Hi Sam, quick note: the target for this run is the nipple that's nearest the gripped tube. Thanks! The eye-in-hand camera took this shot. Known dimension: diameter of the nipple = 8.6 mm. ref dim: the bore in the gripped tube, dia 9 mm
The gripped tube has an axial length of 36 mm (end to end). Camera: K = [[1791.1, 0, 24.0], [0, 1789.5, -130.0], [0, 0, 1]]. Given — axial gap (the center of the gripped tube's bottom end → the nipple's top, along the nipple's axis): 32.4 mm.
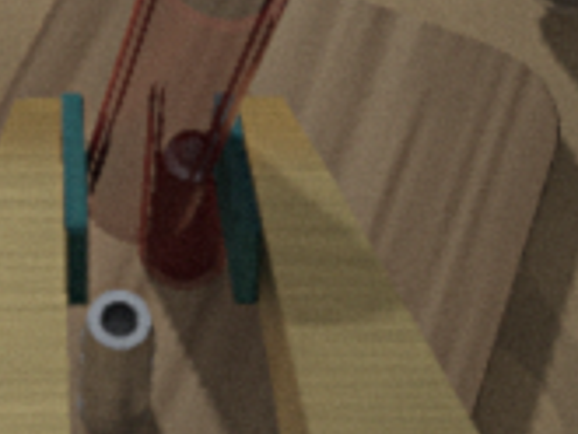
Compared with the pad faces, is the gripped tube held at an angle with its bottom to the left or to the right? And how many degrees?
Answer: left, 9°
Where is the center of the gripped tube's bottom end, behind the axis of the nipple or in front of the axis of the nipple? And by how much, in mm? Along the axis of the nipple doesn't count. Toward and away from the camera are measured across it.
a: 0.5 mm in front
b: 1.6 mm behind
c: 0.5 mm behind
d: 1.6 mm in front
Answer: d
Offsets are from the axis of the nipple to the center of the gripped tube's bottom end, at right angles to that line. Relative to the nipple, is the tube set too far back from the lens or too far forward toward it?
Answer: Too far forward toward the lens, 1.6 mm.
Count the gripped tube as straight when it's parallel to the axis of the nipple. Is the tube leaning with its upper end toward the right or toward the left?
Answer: Its upper end is leaning toward the right.
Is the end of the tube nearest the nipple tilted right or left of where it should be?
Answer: left
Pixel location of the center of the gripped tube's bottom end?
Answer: (136, 191)
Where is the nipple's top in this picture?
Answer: (119, 319)
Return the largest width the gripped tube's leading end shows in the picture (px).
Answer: 121 px
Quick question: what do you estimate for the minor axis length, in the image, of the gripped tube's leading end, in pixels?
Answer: 104 px
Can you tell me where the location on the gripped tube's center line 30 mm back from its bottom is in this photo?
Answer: (204, 15)
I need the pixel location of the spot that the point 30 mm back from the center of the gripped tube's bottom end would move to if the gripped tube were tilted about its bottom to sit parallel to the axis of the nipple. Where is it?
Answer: (149, 14)
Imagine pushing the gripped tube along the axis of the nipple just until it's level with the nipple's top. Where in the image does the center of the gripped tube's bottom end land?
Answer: (126, 334)
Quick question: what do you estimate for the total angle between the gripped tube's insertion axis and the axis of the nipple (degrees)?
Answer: 9°
